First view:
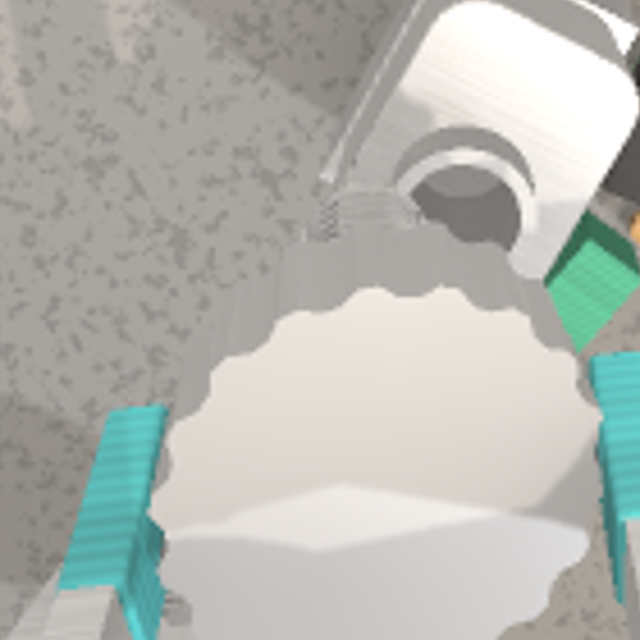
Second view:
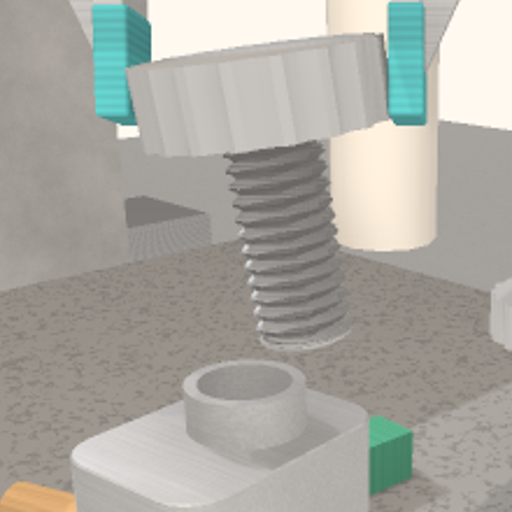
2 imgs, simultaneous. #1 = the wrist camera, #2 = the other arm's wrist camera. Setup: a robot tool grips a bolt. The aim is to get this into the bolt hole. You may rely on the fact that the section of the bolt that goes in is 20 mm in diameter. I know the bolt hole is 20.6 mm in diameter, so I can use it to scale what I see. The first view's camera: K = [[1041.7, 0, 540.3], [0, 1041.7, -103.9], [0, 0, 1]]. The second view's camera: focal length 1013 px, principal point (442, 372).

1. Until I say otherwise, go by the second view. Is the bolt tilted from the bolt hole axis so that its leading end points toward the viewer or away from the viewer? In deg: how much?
Toward, 2°
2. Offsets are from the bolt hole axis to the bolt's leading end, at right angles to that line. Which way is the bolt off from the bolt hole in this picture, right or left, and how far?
Right, 13.4 mm
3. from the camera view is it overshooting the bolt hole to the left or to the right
to the right
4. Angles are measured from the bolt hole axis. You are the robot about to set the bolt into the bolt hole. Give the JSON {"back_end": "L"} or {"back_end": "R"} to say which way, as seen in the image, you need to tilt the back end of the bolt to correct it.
{"back_end": "R"}
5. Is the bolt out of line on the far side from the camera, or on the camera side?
On the camera side, 8.0 mm.
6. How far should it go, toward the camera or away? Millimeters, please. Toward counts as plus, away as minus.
-8.0 mm
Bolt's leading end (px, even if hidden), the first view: (365, 238)
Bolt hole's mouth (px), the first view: (461, 220)
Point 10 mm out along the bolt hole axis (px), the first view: (461, 250)
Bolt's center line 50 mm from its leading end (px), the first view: (385, 452)
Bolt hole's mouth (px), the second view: (244, 381)
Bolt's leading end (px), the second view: (307, 335)
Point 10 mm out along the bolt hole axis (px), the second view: (242, 338)
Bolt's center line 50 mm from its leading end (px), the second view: (262, 87)
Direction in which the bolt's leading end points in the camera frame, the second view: [0.12, 0.92, 0.37]
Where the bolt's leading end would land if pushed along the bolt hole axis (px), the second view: (308, 393)
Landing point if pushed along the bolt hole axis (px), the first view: (373, 200)
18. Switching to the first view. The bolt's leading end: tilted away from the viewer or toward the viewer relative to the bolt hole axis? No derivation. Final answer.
Away
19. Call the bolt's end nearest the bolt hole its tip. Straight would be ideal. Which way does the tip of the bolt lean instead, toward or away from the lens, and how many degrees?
Away from the lens, 2°
